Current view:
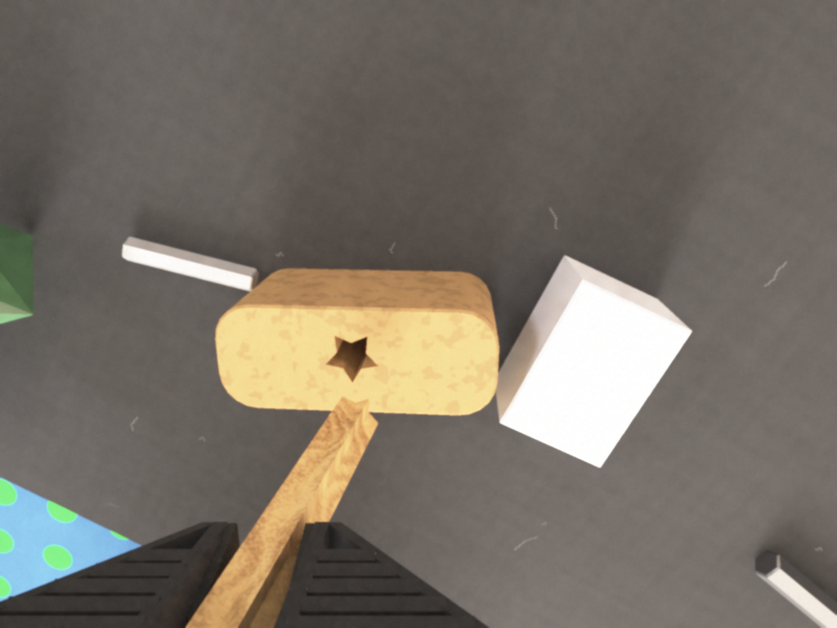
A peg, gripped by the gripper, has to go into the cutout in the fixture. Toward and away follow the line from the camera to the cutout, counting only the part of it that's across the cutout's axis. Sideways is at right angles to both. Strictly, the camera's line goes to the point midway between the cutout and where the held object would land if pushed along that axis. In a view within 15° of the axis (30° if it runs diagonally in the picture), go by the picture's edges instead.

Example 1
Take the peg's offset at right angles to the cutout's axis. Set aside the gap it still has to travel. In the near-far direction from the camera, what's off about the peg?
It's too far from the camera.

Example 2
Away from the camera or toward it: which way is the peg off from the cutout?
away

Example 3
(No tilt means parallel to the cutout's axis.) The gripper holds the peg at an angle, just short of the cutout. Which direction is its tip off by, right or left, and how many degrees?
Right, 6.1 degrees

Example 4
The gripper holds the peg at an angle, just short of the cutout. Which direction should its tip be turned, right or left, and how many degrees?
Left, 6.1 degrees

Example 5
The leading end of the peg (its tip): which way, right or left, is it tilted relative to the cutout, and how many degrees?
Right, 6.1°

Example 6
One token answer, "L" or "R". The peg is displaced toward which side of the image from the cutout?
R

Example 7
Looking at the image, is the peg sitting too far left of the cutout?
No

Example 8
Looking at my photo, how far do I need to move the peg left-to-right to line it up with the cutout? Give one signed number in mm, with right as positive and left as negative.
-5.3 mm
